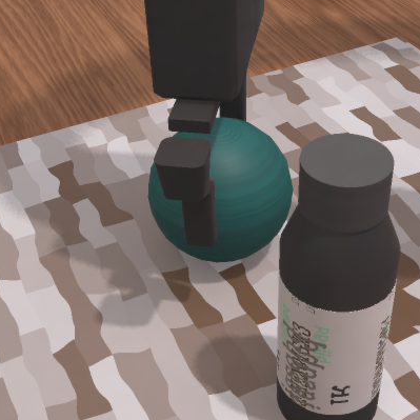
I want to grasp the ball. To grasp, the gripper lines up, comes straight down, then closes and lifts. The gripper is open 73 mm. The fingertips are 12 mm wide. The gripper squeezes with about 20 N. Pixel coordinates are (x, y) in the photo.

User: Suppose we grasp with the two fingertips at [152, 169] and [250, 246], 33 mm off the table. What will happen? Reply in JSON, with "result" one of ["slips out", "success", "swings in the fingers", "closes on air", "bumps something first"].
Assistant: {"result": "success"}
